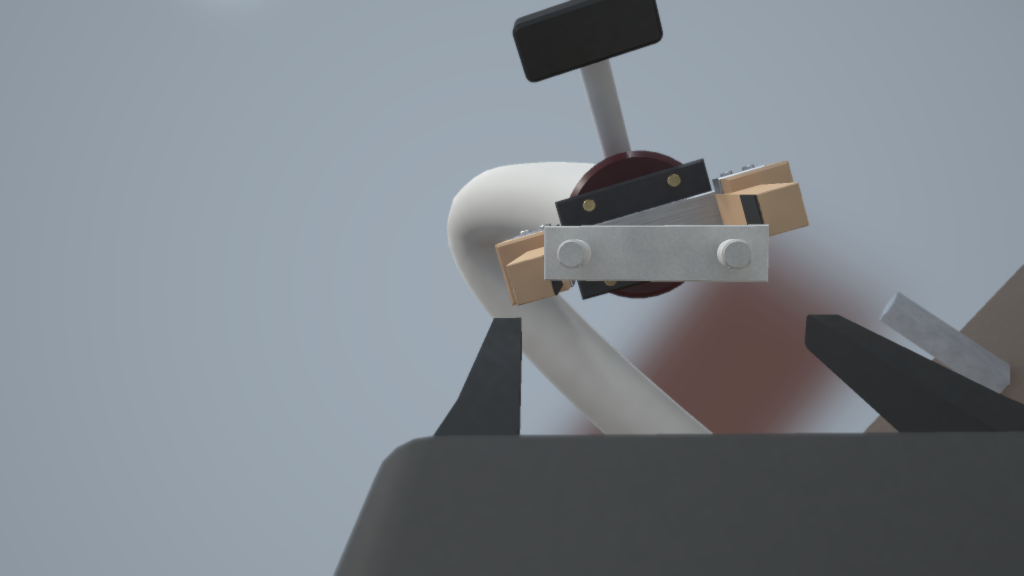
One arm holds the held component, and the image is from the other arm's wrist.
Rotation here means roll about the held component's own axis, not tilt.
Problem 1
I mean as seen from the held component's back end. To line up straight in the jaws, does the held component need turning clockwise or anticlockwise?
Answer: clockwise
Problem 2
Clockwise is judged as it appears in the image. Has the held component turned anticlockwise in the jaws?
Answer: no
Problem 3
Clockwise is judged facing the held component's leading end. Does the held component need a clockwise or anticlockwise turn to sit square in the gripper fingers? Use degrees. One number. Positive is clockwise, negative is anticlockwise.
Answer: -16
